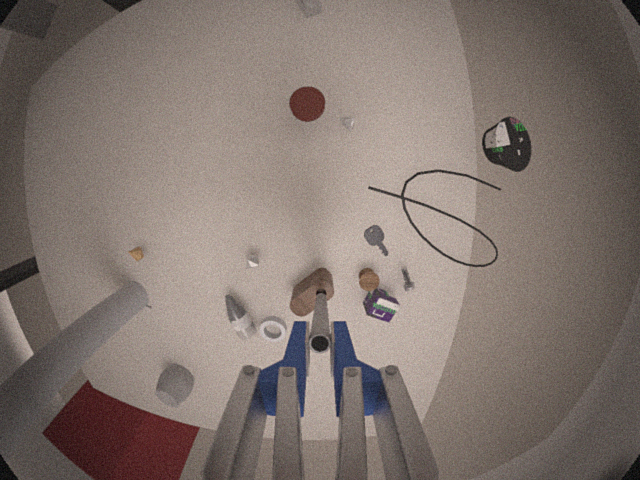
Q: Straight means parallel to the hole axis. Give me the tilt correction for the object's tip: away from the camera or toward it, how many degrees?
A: Toward the camera, 19°
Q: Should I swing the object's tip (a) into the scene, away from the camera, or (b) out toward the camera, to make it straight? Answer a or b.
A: b
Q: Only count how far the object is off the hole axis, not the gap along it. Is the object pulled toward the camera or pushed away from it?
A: pulled
